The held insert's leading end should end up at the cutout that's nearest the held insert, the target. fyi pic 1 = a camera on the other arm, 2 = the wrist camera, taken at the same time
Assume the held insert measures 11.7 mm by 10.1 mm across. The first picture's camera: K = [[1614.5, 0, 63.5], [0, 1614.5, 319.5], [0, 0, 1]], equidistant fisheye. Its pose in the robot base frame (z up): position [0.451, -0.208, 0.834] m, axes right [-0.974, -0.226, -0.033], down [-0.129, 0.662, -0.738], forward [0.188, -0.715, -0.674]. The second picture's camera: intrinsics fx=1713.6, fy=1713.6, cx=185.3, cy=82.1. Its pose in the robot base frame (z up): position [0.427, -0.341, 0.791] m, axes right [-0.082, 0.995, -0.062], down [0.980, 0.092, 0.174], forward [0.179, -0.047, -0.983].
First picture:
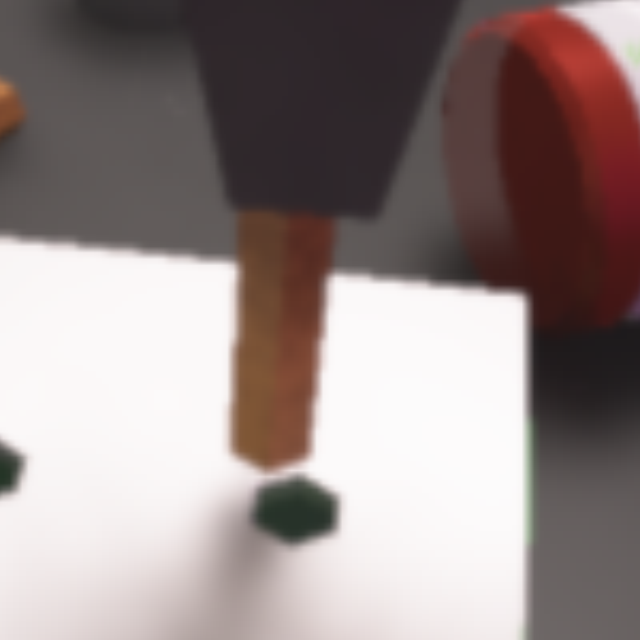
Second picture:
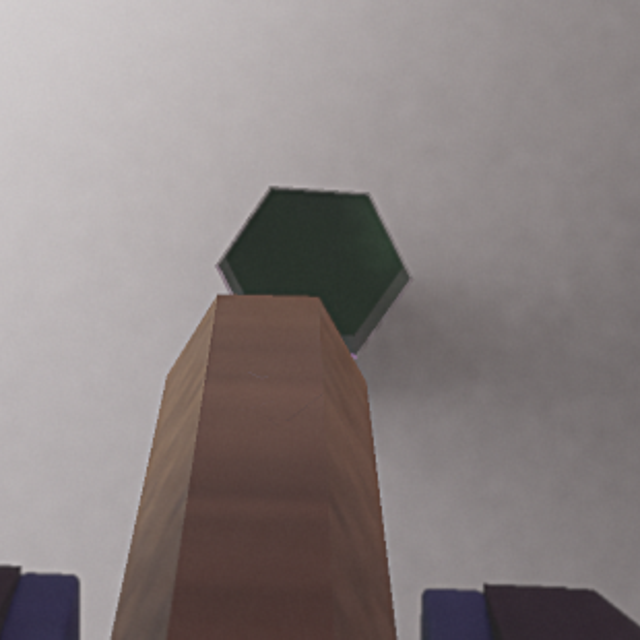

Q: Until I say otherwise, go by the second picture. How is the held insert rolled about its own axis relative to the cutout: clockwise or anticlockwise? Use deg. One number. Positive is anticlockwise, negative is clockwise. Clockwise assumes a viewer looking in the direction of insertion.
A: +3
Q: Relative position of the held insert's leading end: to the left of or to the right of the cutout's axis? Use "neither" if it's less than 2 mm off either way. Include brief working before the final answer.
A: Leading end at (266, 377), cutout at (314, 272)
Gap along the axis ≈ 8.6 mm
Pushed straight in, it lands at (268, 330)
Its miss has a component of 45.2 px to the left
Scale that way ≈ 15.85 px/mm
Offset = 45.2 / 15.85 = 2.9 mm
Answer: Left
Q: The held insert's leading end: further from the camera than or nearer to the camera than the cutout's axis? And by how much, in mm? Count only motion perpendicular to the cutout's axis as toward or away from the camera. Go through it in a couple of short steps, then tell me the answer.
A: The second picture: leading end at (266, 377), cutout at (314, 272)
The first picture: leading end at (270, 440), cutout at (296, 508)
Let g be the gap along the axis, d the offset away from the second picture's camera, and s the offset to the right in the second picture
s ≈ -2.9 mm
In the second picture it looks 6.0 mm out along the axis: 0.28 g + 0.96 d + 0.04 s = 6.0
In the first picture it looks 7.7 mm out along the axis: 0.66 g - 0.03 d - 0.75 s = 7.7
Solving: g = 8.5 mm, d = 3.9 mm
Answer: Further, 3.9 mm
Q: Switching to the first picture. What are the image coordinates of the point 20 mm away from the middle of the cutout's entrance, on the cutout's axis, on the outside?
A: (308, 392)
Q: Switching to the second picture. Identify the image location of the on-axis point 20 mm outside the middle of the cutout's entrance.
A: (318, 382)
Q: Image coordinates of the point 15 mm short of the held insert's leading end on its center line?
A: (261, 480)
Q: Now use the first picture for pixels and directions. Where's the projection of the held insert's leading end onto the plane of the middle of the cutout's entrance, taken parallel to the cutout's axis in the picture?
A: (266, 488)
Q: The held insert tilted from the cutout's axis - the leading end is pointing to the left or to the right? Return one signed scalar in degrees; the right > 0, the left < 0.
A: 0
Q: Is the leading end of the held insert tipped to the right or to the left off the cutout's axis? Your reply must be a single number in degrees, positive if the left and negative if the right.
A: 0
